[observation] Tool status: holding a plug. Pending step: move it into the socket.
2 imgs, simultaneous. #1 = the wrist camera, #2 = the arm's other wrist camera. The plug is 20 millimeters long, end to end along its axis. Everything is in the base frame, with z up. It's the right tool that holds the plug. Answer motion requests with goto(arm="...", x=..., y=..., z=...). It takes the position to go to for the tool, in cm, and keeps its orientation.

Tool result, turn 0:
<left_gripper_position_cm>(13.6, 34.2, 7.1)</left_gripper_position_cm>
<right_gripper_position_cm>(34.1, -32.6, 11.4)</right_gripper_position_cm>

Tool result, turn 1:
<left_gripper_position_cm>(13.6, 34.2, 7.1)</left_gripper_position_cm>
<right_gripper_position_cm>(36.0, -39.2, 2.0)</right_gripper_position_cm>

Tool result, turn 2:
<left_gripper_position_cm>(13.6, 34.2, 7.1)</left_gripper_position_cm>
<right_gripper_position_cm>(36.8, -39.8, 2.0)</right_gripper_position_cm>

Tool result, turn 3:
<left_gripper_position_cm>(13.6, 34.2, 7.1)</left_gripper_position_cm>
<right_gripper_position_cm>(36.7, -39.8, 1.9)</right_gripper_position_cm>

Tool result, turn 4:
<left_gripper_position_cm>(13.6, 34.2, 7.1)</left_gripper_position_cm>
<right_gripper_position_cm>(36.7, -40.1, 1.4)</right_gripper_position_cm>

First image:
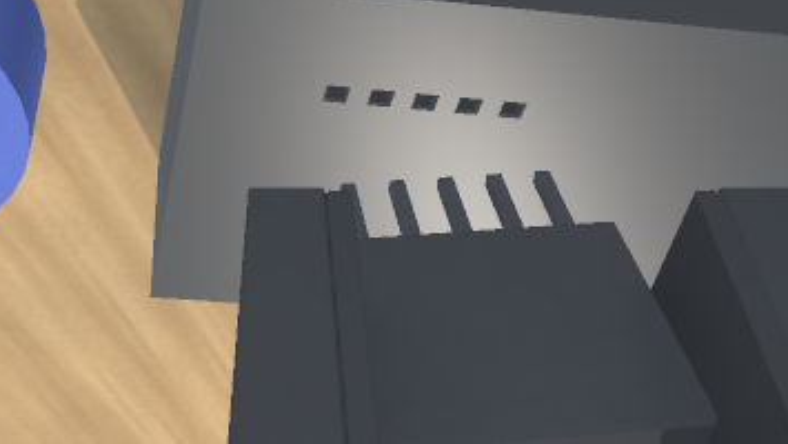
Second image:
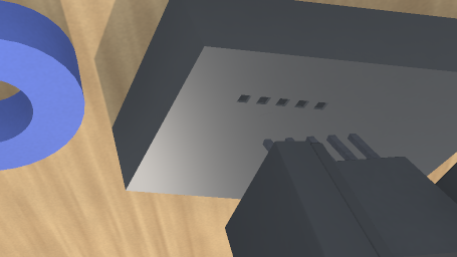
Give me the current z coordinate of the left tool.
7.1

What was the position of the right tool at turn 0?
(34.1, -32.6, 11.4)
